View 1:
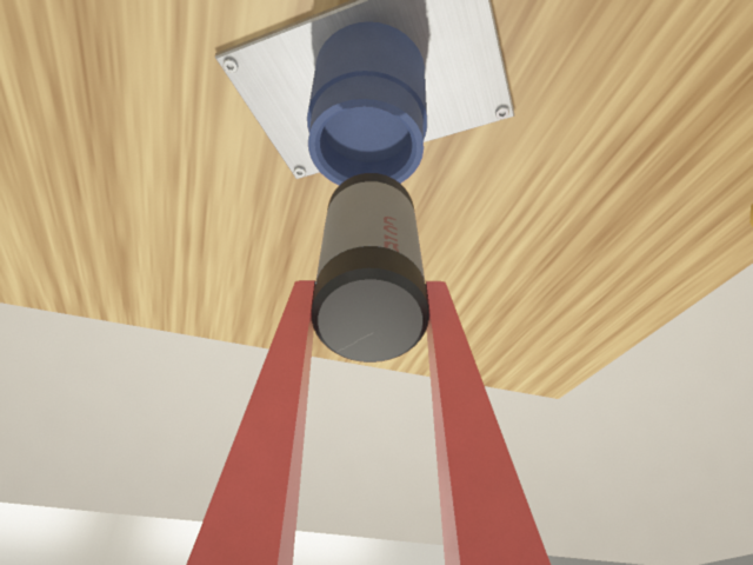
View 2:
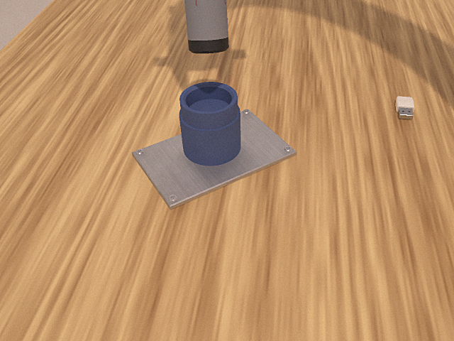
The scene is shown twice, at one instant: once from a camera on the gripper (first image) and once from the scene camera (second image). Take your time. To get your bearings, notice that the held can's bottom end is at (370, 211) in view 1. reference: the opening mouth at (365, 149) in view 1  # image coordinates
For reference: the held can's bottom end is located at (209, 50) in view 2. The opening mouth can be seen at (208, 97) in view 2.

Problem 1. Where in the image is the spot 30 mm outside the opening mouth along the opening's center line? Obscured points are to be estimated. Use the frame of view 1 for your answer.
(362, 202)
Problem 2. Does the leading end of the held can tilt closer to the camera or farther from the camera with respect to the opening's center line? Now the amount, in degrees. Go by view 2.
closer, 19.7 deg
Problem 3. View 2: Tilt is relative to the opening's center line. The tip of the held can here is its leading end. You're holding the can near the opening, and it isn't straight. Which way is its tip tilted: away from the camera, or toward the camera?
toward
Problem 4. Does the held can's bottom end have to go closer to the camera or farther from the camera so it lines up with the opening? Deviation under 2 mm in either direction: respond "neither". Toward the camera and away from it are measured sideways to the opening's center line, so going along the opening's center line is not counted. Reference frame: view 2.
closer
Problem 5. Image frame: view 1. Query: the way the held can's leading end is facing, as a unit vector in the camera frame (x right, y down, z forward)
[-0.01, -0.56, 0.83]
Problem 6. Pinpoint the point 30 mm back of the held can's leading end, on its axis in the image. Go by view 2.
(206, 9)
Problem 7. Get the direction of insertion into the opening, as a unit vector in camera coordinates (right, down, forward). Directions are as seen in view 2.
[0.04, 0.74, 0.67]
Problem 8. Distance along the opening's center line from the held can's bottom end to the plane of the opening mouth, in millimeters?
38.3 mm
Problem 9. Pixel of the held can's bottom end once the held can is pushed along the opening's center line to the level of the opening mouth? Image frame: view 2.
(211, 94)
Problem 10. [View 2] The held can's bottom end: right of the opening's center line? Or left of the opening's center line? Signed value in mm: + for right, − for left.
2.9
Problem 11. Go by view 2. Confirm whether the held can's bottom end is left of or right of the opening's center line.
right
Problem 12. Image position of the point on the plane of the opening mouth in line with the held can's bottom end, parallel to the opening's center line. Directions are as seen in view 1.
(374, 141)
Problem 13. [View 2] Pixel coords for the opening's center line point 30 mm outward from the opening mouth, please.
(206, 63)
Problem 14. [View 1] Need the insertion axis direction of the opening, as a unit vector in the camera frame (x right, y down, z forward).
[0.03, -0.80, 0.60]
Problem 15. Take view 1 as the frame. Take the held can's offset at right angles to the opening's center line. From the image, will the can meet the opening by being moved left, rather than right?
Yes
